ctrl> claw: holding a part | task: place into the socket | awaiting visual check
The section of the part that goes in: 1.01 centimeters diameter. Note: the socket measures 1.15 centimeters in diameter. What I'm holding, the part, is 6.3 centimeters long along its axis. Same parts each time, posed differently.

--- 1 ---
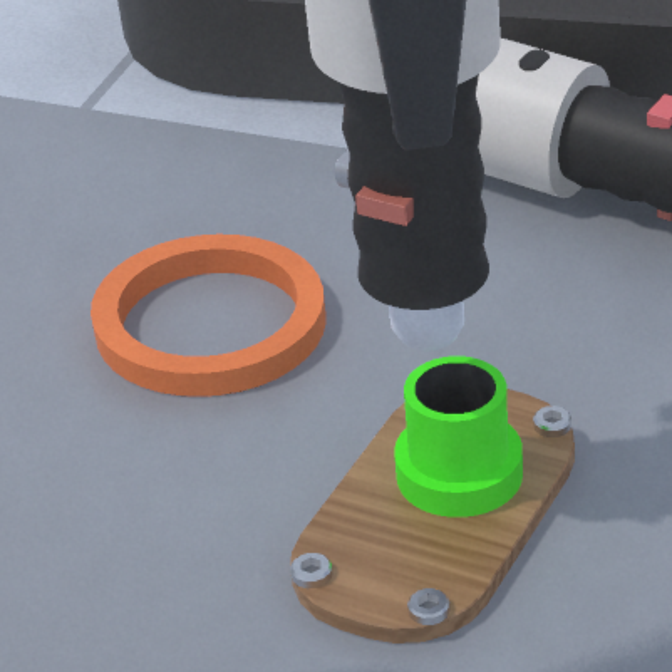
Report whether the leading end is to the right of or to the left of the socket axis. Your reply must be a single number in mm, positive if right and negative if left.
-3.2

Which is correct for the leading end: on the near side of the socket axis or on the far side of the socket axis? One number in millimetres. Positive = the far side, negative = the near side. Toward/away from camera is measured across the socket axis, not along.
-0.6

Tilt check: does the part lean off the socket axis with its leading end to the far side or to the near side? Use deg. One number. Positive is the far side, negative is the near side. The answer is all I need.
0

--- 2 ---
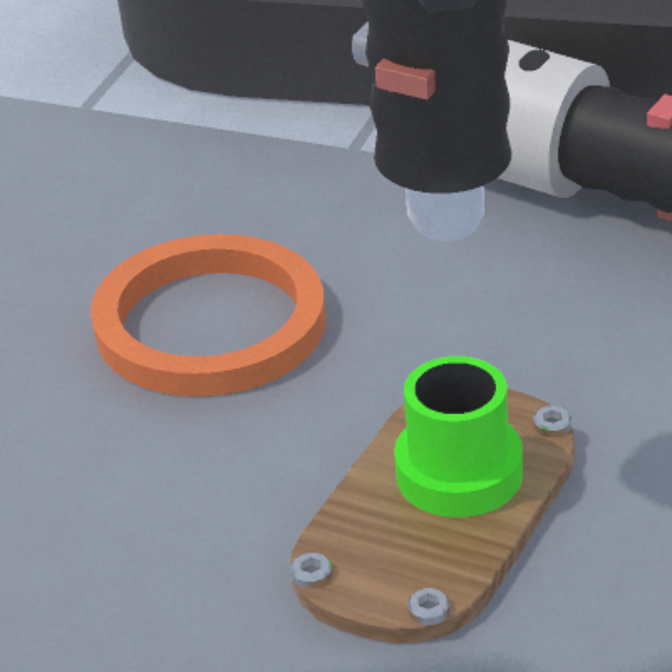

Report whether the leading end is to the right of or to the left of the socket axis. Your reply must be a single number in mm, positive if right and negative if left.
0.0

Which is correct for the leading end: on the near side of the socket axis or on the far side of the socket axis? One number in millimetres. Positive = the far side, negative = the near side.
0.0

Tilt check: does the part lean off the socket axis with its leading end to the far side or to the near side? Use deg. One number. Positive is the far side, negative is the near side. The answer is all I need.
0

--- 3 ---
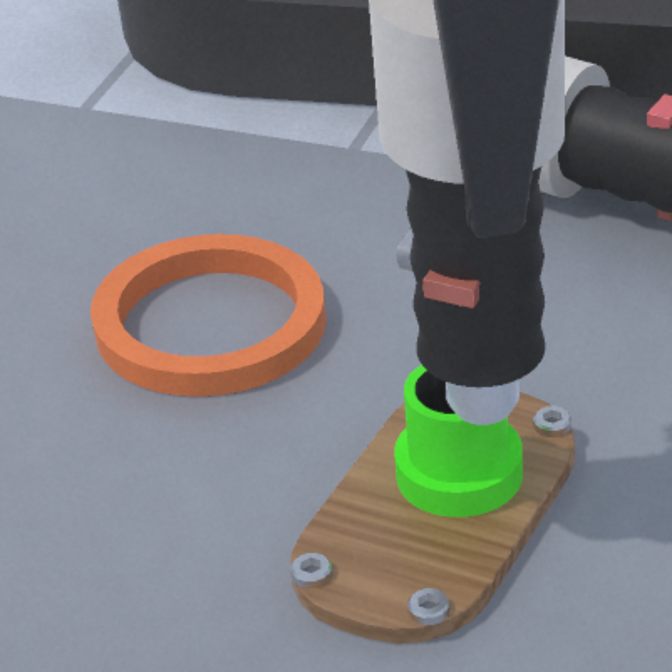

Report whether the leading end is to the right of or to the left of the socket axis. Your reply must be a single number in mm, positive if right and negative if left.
3.8

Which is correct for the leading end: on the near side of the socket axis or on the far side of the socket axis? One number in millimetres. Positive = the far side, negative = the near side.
-4.4

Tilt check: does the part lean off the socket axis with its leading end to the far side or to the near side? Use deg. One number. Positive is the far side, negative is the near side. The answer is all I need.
0

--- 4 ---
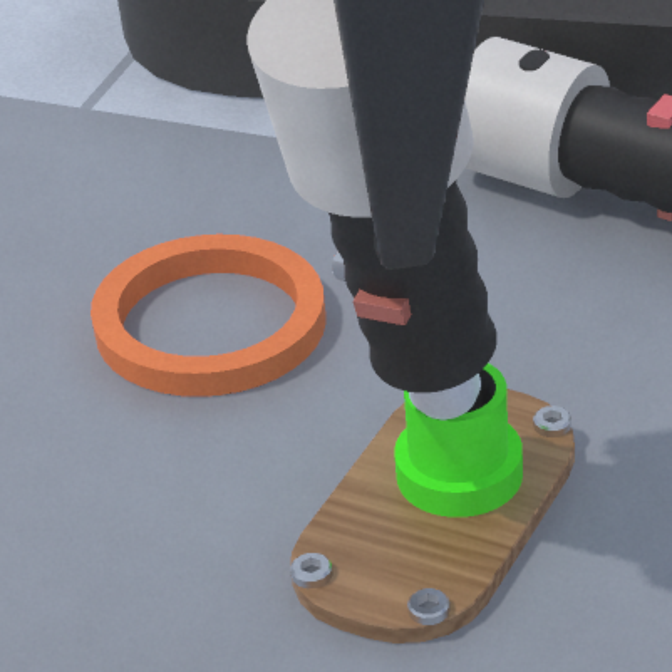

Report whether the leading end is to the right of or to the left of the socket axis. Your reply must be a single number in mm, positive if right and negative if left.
-1.1

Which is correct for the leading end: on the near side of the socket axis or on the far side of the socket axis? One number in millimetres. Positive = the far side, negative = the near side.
-3.2

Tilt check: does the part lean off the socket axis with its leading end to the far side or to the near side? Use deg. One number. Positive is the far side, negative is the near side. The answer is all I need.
7

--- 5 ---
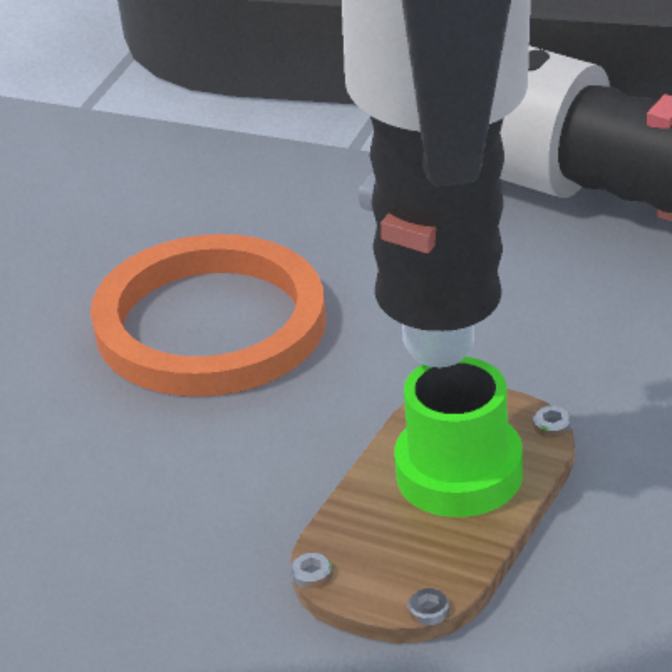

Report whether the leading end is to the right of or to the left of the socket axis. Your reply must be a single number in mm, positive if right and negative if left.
-2.0

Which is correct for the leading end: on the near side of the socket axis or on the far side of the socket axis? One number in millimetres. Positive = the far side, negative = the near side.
6.4

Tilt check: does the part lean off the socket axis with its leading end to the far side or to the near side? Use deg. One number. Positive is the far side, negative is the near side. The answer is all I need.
2

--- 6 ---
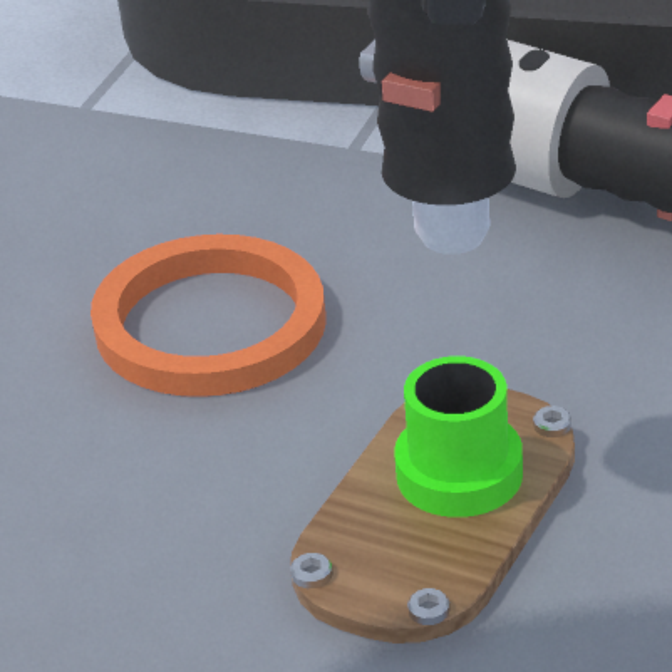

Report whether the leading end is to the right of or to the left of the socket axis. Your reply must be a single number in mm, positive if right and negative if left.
0.7

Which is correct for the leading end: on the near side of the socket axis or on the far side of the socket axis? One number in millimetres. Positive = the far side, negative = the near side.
3.5

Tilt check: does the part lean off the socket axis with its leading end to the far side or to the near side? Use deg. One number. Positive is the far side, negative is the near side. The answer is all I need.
-2
